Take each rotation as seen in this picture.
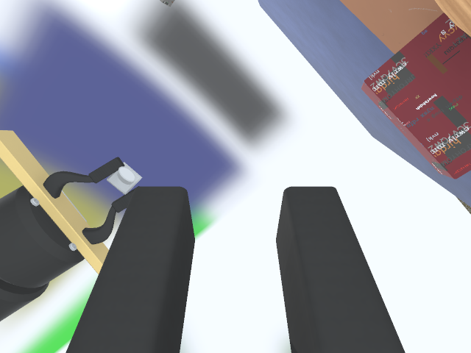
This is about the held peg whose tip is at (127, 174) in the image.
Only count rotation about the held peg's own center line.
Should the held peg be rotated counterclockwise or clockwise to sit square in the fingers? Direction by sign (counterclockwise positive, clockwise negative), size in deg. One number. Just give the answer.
-13.7
